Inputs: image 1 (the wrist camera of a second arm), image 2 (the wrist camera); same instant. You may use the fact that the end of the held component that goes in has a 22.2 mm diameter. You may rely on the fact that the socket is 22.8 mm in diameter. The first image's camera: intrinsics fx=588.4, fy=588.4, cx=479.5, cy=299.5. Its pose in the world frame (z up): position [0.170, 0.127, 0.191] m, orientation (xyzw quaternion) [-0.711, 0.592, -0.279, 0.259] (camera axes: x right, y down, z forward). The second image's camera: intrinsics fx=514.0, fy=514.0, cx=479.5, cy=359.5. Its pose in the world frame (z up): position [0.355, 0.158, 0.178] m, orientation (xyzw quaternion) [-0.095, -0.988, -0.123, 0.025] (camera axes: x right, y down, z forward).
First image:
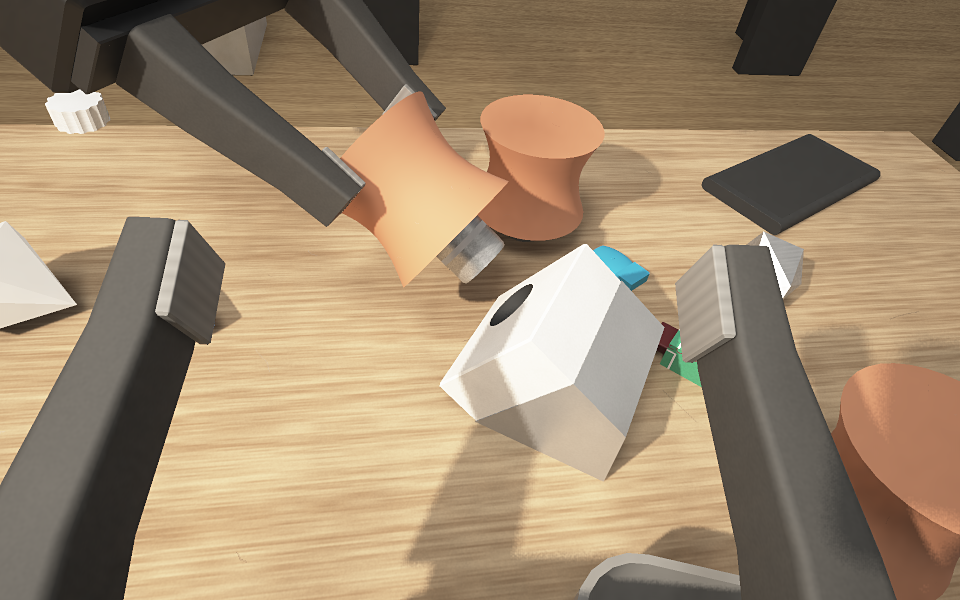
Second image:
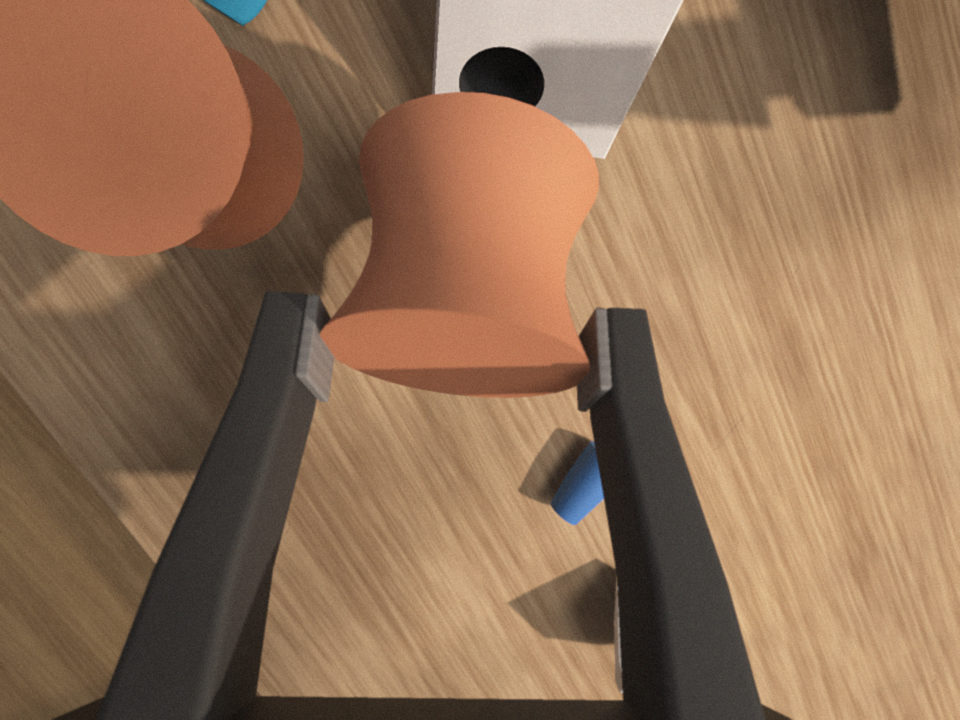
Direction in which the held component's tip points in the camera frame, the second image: [0.11, -0.95, 0.30]
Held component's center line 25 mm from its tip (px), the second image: [473, 220]
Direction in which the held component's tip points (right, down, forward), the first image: [0.71, 0.70, 0.12]

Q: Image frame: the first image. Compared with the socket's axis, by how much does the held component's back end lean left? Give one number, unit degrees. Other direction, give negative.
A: 0.8
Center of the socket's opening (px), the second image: [501, 86]
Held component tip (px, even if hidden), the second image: [485, 133]
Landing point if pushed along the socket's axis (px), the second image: [489, 78]
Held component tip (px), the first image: [484, 264]
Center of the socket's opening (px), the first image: [511, 304]

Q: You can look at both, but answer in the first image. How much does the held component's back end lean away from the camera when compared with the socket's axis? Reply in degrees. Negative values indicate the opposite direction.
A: 4.2

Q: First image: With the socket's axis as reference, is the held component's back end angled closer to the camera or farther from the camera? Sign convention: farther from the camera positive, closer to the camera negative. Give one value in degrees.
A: 4.2
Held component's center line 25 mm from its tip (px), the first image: [438, 217]
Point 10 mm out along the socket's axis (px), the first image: [493, 286]
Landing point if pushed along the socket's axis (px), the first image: [517, 297]
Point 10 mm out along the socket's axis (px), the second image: [499, 115]

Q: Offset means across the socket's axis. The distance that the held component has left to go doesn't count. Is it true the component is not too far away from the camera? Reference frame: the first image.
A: No
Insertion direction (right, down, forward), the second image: [0.06, -0.93, 0.36]

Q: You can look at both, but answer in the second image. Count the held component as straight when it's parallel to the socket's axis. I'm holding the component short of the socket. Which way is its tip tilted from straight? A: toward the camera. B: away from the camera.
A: A
